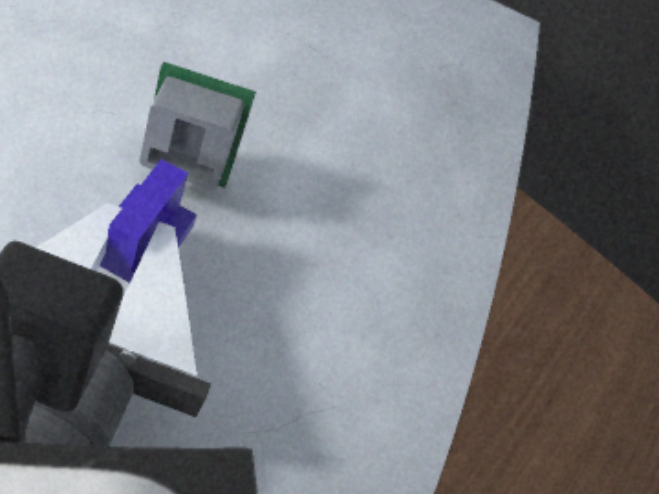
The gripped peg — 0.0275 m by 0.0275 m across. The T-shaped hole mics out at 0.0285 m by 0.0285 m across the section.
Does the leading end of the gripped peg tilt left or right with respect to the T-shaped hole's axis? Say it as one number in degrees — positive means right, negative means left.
+10
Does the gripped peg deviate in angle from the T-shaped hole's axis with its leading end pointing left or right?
right
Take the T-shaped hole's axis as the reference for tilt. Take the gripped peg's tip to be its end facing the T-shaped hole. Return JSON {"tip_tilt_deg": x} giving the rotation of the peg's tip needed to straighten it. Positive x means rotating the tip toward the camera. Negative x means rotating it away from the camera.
{"tip_tilt_deg": -5}
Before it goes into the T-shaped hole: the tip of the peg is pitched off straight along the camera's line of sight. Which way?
Toward the lens
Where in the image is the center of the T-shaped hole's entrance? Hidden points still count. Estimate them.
(184, 148)
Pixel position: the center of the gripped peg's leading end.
(169, 189)
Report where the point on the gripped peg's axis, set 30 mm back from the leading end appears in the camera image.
(130, 240)
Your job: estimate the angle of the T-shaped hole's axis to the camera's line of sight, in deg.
43°
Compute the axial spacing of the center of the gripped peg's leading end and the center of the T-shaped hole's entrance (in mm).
25 mm
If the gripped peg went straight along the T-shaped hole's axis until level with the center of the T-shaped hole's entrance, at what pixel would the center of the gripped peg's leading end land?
(186, 149)
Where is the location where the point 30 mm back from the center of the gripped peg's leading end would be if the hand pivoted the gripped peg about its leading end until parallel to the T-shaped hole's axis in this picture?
(144, 243)
